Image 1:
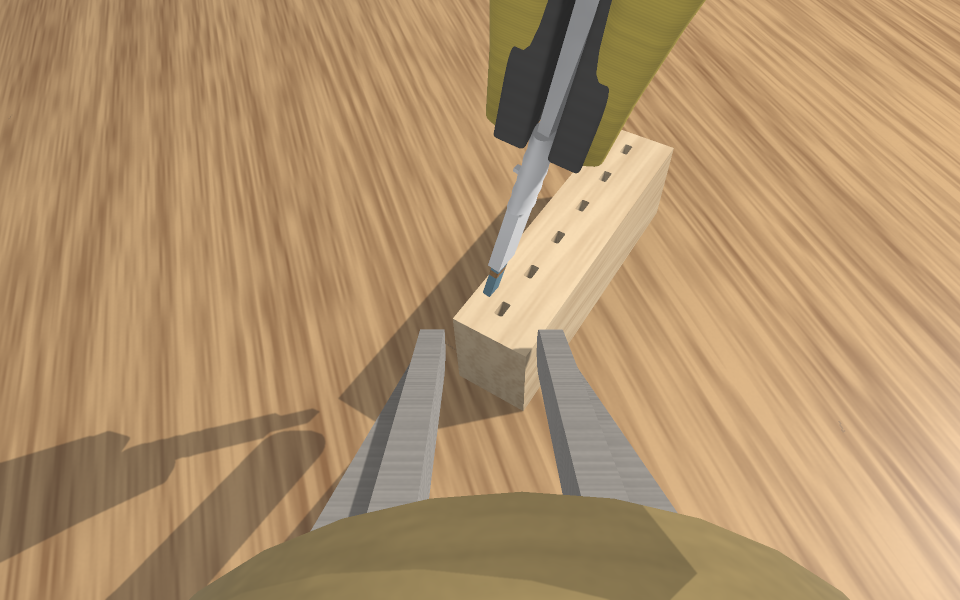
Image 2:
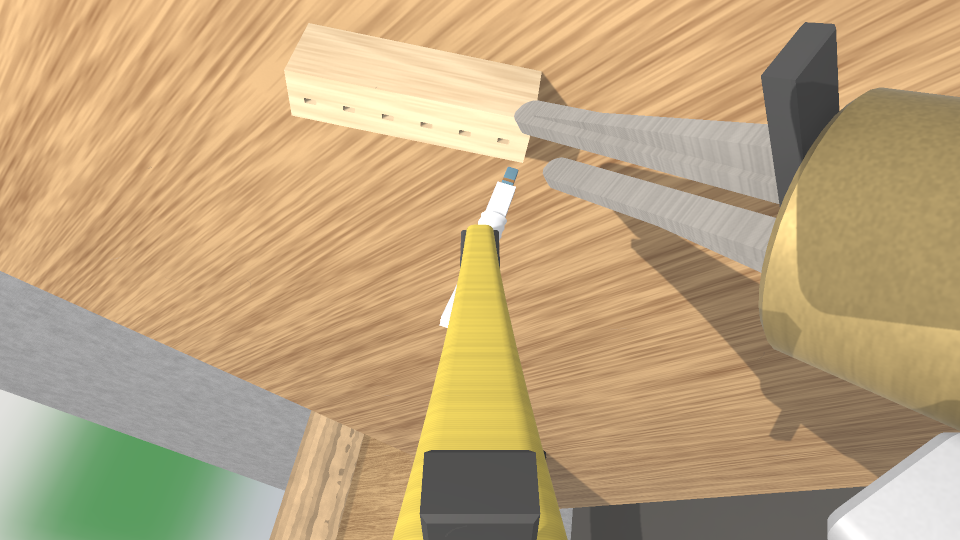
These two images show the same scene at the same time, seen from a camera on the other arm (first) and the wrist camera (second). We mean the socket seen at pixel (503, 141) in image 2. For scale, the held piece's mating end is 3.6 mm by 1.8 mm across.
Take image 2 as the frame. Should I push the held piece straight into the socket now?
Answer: No. Tilt the held piece's tail end 7° right and 12° away from the camera, pivoting on its tip. Shift the held piece 4.6 mm left. Then guide it straight in.
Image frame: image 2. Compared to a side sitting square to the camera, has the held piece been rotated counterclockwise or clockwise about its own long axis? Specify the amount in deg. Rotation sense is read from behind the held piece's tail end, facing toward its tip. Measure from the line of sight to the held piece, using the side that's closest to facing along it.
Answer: Hard to tell from this view: somewhere between 1° clockwise and 28° counterclockwise. A closer look or another angle would help.
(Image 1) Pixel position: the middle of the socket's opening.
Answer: (502, 309)
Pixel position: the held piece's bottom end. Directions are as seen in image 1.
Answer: (490, 290)
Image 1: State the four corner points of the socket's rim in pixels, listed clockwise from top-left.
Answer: (503, 301), (511, 305), (501, 317), (493, 313)
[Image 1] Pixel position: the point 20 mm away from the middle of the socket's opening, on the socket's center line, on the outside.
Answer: (501, 248)
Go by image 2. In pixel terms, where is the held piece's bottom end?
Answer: (512, 169)
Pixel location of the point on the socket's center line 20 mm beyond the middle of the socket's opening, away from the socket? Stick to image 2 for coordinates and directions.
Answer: (494, 187)
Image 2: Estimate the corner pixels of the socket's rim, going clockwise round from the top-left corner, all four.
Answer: (497, 137), (509, 140), (508, 144), (496, 142)
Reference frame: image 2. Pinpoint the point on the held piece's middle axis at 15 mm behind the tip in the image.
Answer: (502, 197)
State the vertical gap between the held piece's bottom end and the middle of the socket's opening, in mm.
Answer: 11.5 mm
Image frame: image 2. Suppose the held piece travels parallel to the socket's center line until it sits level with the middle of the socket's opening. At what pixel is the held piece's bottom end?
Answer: (517, 144)
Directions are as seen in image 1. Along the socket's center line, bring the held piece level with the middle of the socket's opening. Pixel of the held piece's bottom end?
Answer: (491, 323)
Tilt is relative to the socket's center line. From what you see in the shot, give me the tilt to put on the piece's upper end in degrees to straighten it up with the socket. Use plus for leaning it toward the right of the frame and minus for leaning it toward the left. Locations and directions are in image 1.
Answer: -14°
